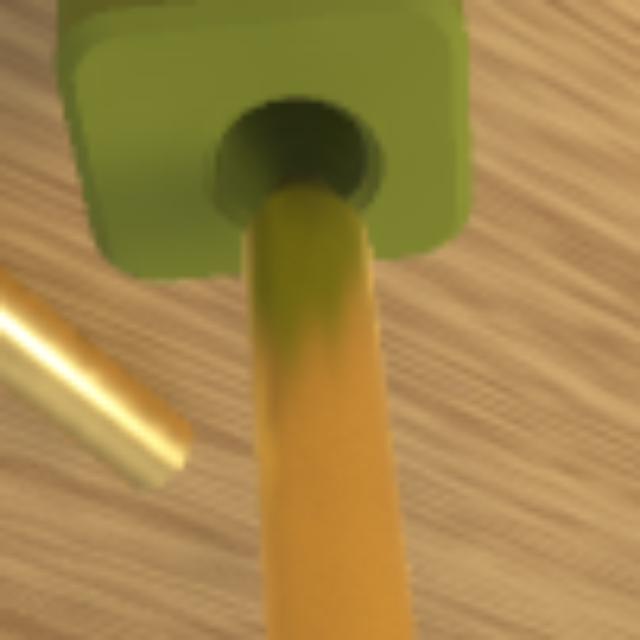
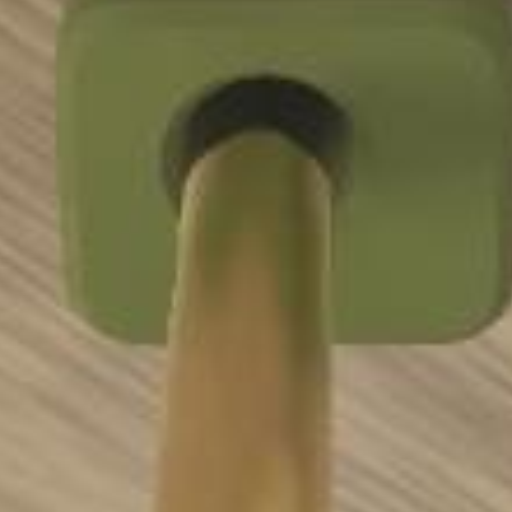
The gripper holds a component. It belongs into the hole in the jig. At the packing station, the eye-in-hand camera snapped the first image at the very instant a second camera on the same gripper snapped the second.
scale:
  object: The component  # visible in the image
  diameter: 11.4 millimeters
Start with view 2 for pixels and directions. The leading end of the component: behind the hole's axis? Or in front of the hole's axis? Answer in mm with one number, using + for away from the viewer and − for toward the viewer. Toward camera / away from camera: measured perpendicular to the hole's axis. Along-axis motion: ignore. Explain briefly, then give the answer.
View 2: tip at (259, 157), hole at (267, 163)
View 1: tip at (301, 195), hole at (293, 170)
Let g be the gap along the axis, d the offset away from view 2's camera, and s the offset to the right in view 2
s ≈ -0.7 mm
In view 2 it looks -0.5 mm out along the axis: 0.5 g + 0.87 d = -0.5
In view 1 it looks 2.3 mm out along the axis: 0.63 g - 0.78 d - 0.03 s = 2.3
Solving: g = 1.7 mm, d = -1.6 mm
=> -1.6
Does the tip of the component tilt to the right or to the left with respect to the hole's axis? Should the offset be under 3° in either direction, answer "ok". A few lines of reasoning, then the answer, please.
Tip at (259, 157)
30 mm back along its center line: (248, 378)
If it were straight, that would be at (247, 379)
The difference has a component of 1.8 px to the right
At about 14.75 px/mm, that's 1.8 / 14.75 = 0.1 mm
Its back end leans asin(0.1 / 30) = 0° that way
=> ok
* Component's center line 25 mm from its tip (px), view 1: (318, 386)
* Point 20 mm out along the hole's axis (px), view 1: (306, 318)
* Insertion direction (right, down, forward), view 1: [-0.10, -0.77, 0.64]
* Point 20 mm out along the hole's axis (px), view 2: (260, 303)
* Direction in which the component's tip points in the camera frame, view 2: [0.02, -0.36, 0.93]
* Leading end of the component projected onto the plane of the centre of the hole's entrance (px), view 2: (260, 146)
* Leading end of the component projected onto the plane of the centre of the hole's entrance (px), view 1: (300, 183)
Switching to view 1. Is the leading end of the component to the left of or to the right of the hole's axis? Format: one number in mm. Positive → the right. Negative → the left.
+0.6
